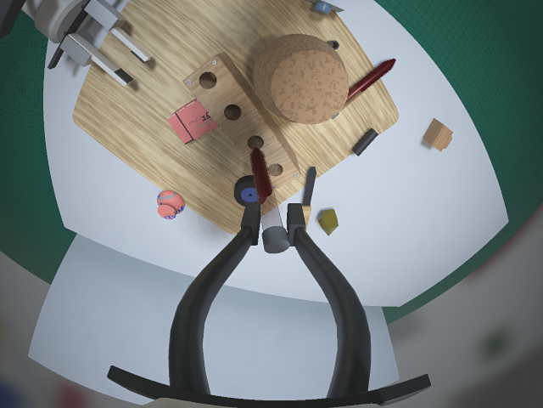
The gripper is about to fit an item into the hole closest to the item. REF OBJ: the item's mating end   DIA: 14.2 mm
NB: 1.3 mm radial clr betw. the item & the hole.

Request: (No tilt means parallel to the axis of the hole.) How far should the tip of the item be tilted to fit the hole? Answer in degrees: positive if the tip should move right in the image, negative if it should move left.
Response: +8°
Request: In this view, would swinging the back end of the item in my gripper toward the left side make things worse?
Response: No
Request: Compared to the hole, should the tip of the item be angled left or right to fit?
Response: Right.
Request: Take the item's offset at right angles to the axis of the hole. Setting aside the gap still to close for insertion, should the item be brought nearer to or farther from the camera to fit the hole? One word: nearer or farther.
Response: nearer
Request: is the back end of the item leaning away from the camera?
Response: yes
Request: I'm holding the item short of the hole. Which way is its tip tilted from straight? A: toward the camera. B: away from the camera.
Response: A
